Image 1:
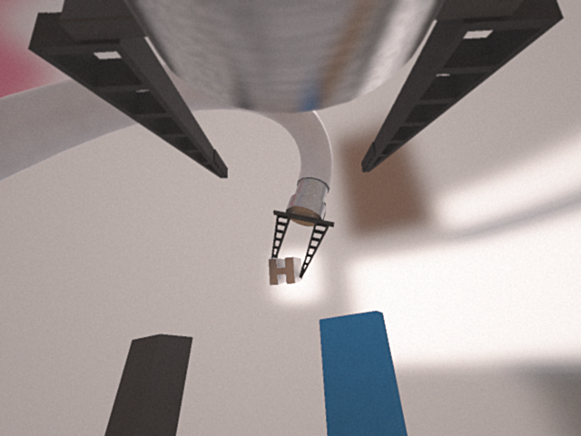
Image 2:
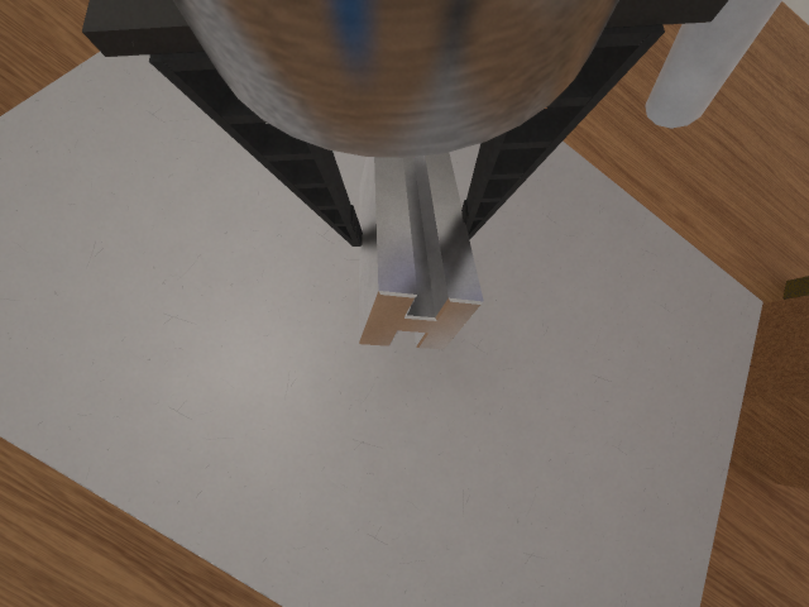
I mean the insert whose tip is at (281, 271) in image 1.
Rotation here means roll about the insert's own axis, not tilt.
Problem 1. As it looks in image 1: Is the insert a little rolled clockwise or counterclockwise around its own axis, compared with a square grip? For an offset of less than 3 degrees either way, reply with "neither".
counterclockwise
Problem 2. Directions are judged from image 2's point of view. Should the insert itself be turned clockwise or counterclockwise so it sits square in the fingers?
counterclockwise
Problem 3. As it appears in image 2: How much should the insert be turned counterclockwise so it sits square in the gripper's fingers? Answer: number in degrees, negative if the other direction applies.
18
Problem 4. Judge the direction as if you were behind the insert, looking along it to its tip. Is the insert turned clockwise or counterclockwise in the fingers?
clockwise
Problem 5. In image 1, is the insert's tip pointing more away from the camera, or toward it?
toward
